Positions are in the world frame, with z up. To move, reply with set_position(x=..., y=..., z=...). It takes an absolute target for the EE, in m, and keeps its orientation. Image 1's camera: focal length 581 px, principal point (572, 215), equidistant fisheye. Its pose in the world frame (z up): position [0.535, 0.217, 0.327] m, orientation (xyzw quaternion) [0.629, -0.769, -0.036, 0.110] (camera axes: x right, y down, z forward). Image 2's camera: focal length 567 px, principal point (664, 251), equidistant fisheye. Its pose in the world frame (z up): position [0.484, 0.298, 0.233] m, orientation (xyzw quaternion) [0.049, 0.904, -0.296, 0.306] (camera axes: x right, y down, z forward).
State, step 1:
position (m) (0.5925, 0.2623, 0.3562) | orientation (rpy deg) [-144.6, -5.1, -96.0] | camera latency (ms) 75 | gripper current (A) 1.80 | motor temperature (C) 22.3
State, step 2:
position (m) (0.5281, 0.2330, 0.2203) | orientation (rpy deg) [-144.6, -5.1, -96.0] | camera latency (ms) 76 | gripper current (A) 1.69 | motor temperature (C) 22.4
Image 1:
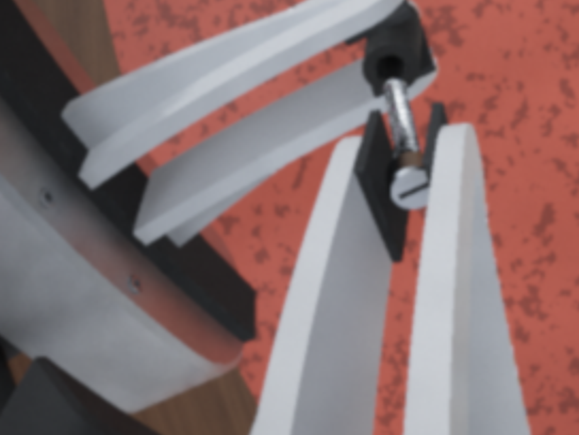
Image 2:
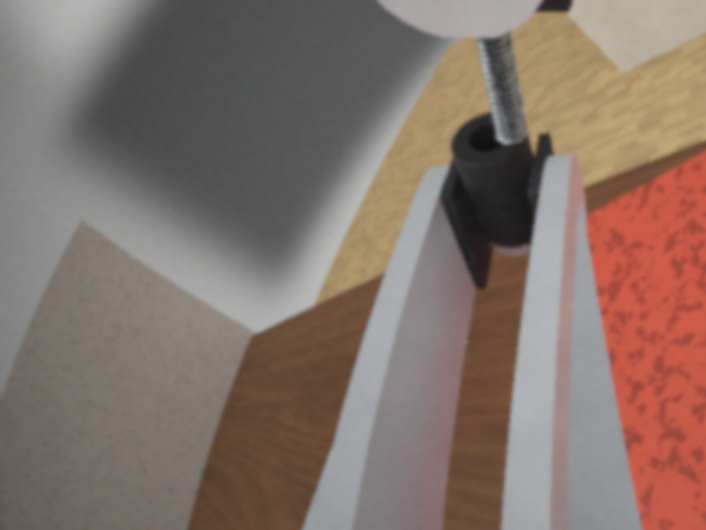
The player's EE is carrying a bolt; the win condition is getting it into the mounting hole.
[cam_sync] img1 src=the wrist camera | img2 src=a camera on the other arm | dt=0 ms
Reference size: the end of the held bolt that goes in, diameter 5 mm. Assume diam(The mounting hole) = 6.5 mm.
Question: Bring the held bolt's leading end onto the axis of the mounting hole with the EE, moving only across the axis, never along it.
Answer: set_position(x=0.5318, y=0.2327, z=0.2229)
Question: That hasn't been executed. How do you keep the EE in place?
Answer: set_position(x=0.5281, y=0.2330, z=0.2203)
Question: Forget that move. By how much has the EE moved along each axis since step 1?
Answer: (-0.0644, -0.0293, -0.1359)
